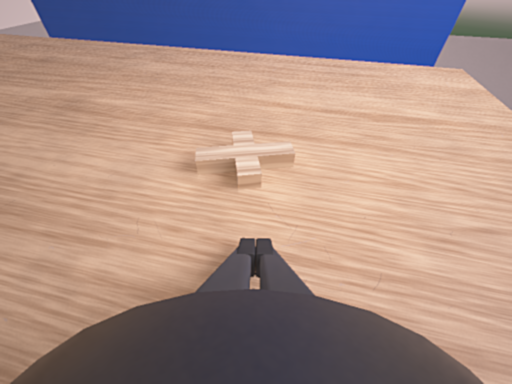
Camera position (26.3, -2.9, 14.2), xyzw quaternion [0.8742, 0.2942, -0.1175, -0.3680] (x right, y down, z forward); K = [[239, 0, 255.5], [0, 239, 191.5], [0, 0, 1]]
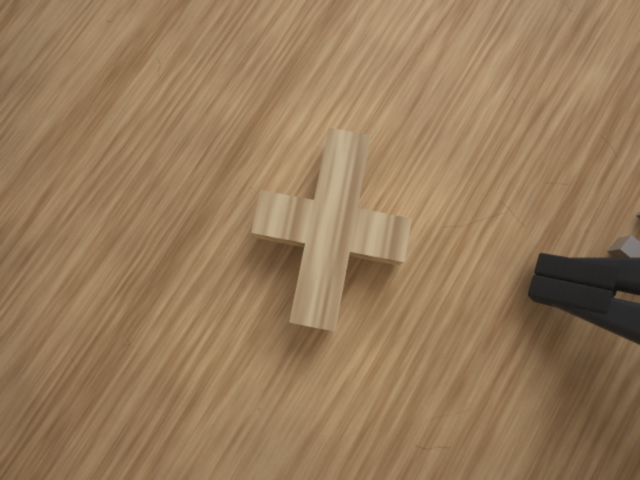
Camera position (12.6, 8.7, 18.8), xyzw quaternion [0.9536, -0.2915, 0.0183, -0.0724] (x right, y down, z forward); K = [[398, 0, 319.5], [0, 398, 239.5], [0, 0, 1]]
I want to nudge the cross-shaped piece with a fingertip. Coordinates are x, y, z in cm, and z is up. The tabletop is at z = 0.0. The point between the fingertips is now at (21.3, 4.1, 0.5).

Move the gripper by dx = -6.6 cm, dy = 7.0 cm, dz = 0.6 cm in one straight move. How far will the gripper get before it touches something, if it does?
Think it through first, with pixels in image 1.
Path of the gripper's tip: (255, 248) to (243, 153)
Height above the table: 0.5 cm to 1.2 cm
After 5.8 cm, a finger hits the cross-shaped piece at (237, 176).
Answer: About 5.8 cm

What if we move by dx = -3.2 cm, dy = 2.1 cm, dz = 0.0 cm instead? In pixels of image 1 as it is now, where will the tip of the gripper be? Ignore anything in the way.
(239, 207)

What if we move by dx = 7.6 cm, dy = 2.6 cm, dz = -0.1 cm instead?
(384, 287)
